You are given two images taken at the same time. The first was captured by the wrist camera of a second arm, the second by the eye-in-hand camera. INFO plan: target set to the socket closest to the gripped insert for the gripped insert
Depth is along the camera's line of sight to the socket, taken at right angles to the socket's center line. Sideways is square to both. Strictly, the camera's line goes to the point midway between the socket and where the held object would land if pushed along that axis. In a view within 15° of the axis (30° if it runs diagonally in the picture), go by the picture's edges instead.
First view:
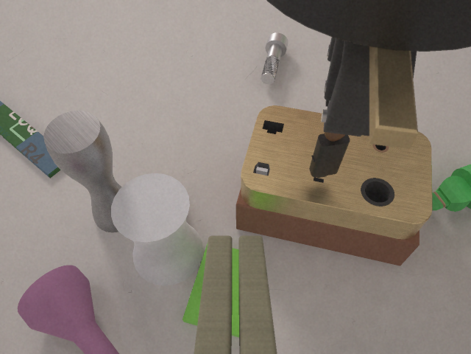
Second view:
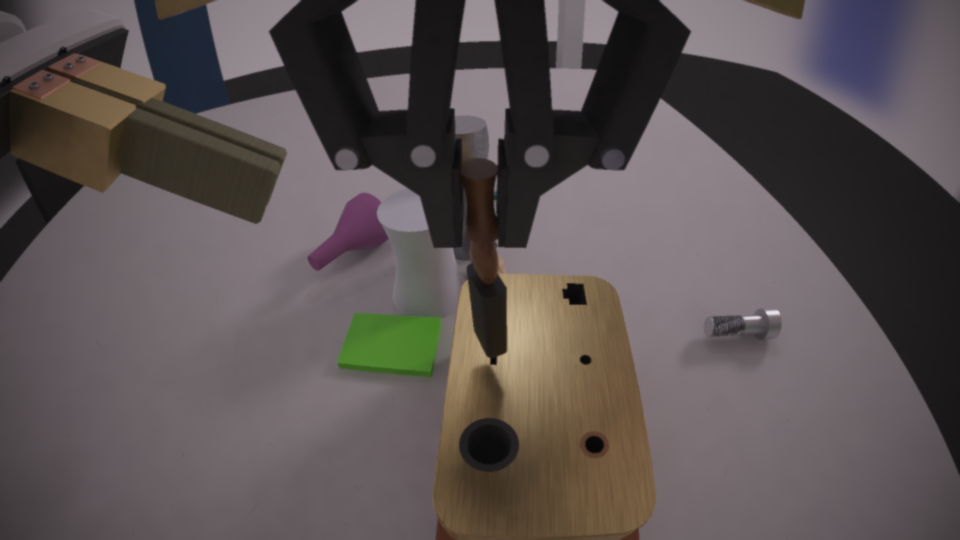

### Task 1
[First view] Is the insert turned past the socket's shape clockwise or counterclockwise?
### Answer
counterclockwise
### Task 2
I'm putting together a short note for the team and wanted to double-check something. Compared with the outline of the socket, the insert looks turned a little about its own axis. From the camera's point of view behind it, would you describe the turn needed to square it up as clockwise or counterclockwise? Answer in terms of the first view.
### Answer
Clockwise
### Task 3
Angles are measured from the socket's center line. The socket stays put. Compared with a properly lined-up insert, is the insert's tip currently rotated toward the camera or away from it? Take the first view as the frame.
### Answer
The tip is rotated 2° away from the camera.
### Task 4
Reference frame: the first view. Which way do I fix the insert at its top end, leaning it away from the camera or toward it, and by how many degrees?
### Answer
Away from the camera, 2°
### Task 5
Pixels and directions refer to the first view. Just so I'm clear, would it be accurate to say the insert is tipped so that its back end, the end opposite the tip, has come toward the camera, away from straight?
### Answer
Yes
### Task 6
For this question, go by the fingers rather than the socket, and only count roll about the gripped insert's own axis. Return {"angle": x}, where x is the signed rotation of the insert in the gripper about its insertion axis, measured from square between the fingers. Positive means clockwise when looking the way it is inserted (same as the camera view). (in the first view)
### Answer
{"angle": -21}
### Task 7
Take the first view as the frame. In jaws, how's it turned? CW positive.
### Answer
-21°
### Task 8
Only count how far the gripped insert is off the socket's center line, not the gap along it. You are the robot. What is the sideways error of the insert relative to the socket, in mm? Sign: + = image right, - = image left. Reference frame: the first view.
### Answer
+0.8 mm
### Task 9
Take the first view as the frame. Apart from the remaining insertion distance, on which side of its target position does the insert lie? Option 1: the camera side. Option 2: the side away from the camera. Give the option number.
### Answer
1
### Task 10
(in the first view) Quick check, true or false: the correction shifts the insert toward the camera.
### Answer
False
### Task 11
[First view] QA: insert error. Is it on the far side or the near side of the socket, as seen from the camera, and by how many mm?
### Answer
Near side, 0.8 mm
